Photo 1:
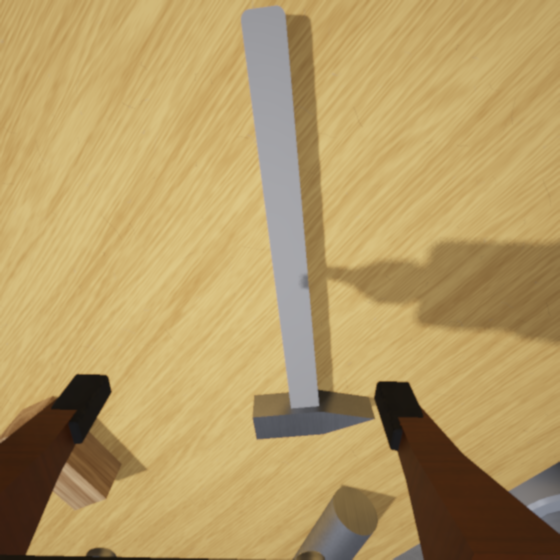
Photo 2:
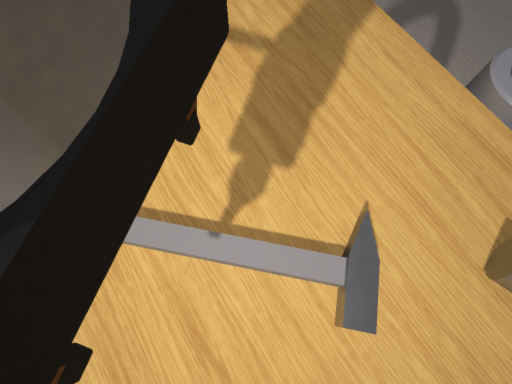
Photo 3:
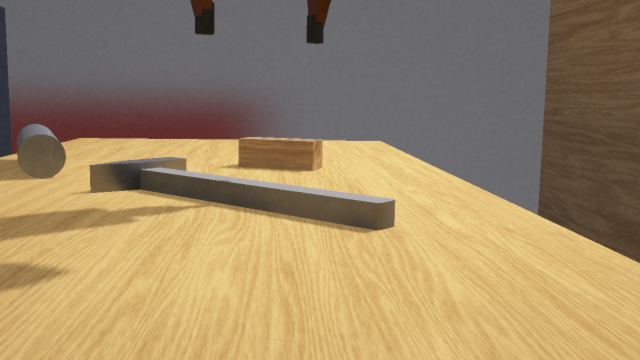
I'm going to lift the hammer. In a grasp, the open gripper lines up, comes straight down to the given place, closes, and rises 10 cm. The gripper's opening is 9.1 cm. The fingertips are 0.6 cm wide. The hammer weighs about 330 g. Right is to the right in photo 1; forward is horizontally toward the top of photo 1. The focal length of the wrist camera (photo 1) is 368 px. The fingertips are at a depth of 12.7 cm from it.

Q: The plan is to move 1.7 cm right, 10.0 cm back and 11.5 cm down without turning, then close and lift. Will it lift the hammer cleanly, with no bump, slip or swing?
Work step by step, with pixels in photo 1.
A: Open fingertips: [224, 382] and [346, 385]
Their height above the table: 0.7 cm
Way in: clear.
The fingers overlap it by 1.0 cm from their tips.
Width at the pads: 2.1 cm
Once gripped, the pads press on it about 5° from head-on.
Weight: about 330 g
Center of mass: [300, 392], 0.6 cm horizontally from the middle of where it's gripped
The pads can hold that.
Answer: Yes.
